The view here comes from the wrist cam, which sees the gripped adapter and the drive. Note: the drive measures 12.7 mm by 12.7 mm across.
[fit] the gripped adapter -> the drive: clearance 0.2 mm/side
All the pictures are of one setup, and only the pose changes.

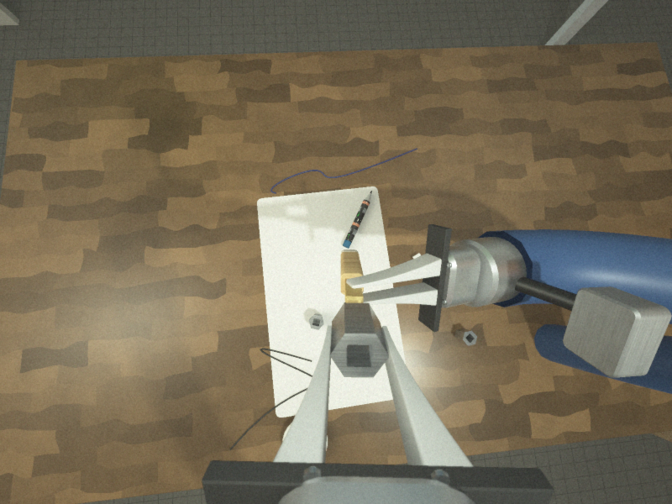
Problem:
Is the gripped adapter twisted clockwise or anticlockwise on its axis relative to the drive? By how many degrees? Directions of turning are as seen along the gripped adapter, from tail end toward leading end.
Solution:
0 deg
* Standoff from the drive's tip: 20.5 mm

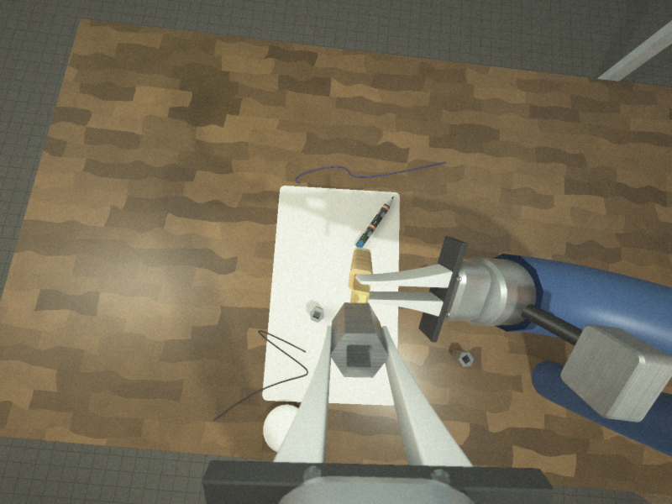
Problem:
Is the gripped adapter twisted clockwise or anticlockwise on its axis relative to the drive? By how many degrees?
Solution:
9 deg anticlockwise
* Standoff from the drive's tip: 26.1 mm
